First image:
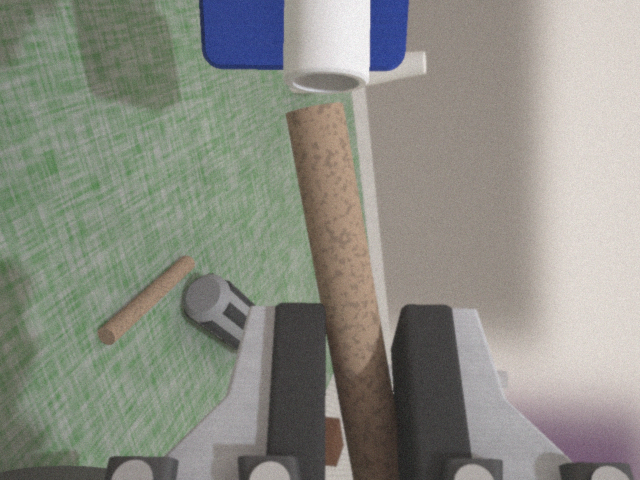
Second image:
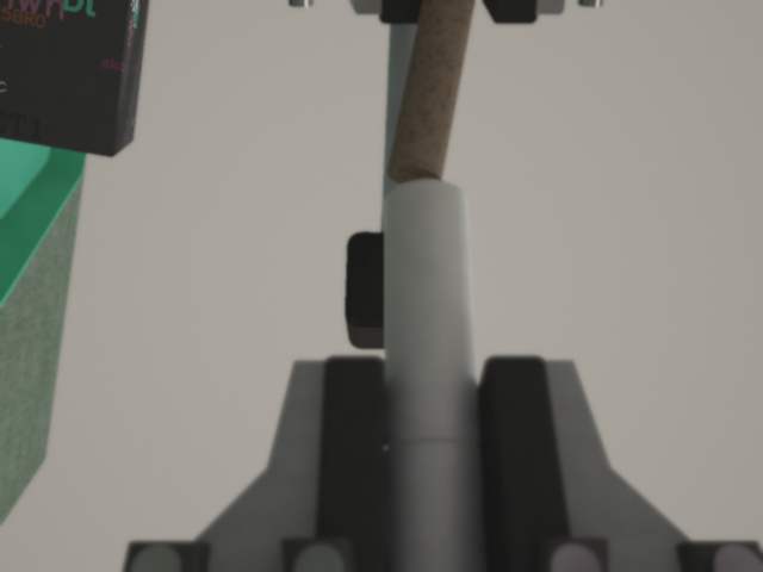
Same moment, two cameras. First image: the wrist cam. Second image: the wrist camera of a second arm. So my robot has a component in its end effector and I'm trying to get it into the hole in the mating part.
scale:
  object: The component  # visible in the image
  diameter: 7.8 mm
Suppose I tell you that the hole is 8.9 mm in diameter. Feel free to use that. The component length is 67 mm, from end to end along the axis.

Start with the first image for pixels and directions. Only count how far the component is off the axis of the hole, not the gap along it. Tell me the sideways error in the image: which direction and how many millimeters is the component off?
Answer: Left, 1.5 mm
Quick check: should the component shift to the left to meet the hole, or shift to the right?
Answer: It should shift to the right.
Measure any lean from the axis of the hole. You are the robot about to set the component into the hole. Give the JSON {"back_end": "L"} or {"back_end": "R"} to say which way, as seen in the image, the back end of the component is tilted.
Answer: {"back_end": "R"}
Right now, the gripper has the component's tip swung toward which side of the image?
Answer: Left
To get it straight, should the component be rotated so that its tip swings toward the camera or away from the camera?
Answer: Away from the camera
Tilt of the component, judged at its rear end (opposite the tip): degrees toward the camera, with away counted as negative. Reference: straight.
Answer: -7°
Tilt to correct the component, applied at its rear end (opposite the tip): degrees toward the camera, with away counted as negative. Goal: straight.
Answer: 7°
